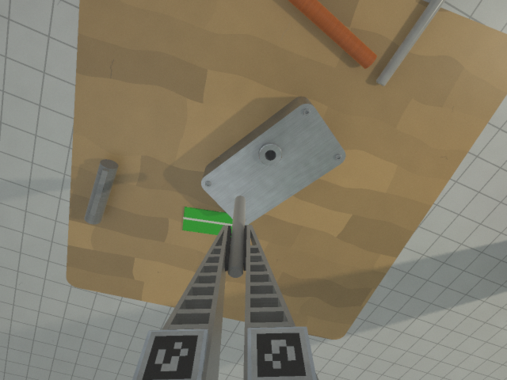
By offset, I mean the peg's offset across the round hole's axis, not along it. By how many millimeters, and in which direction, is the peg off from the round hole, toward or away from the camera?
18.2 mm away from the camera
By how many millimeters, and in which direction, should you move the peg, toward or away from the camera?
18.2 mm toward the camera
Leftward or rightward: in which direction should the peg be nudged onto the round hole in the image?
Rightward
